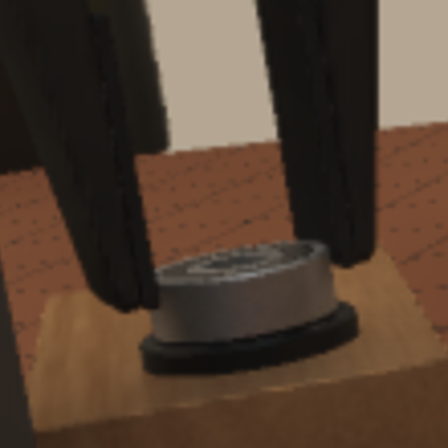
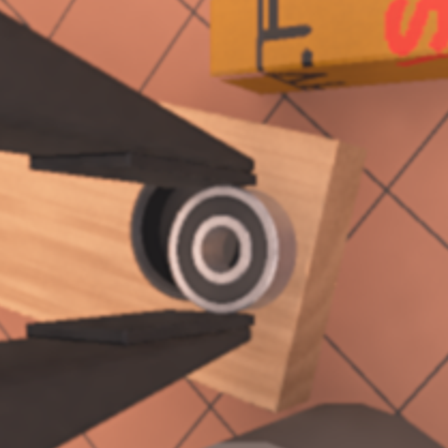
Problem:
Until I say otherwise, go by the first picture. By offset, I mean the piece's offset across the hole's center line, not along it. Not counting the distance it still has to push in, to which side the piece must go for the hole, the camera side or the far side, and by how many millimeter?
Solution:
To the far side, 12.6 mm.
